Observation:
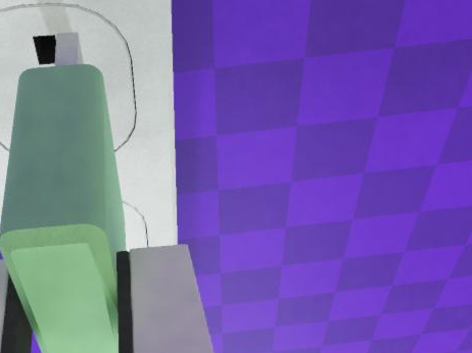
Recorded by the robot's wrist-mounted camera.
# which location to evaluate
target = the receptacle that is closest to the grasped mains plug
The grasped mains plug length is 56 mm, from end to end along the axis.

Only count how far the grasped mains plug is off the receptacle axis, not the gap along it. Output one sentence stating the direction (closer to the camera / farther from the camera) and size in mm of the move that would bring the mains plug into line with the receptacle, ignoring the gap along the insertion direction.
Move it 6 mm farther from the camera.
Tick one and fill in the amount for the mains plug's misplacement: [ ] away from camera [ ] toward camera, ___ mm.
Toward camera, 6 mm
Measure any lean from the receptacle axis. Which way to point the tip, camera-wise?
Toward the camera.
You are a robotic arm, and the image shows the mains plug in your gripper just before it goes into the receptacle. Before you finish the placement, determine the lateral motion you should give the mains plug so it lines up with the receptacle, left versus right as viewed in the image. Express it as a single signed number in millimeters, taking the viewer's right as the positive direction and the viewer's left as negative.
-5 mm
